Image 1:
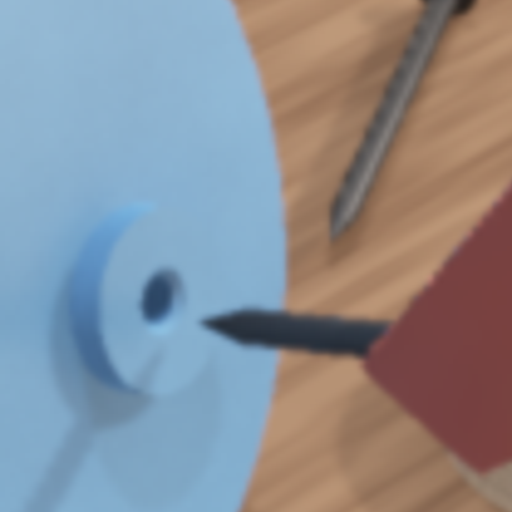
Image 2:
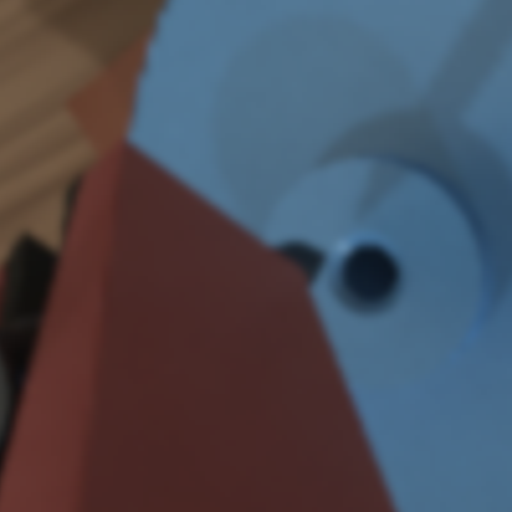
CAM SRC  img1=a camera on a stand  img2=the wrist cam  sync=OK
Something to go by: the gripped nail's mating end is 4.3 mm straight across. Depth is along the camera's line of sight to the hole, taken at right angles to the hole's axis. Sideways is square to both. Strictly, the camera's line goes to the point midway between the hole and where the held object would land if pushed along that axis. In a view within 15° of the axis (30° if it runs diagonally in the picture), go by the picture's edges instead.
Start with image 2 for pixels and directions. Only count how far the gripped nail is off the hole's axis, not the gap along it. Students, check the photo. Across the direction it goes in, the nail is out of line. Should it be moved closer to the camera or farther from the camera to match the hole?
Closer

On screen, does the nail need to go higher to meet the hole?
No

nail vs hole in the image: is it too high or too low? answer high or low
high

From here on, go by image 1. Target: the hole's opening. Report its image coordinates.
[163, 301]

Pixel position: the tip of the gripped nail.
[201, 322]

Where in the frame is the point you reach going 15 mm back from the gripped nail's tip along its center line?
[309, 333]

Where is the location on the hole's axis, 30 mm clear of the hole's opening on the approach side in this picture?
[385, 322]

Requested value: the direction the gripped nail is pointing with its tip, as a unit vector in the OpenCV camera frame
[-0.67, -0.10, 0.73]

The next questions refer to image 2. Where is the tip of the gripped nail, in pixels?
[323, 255]

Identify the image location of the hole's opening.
[366, 274]

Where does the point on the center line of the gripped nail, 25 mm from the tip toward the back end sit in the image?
[207, 295]

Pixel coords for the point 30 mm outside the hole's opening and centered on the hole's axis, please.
[233, 327]

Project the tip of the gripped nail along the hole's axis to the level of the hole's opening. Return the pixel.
[336, 251]

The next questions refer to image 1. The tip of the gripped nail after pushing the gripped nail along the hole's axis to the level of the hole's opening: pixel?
[178, 320]

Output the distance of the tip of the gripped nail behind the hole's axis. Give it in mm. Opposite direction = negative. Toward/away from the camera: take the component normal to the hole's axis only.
3

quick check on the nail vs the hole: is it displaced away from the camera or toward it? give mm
away from the camera, 3 mm
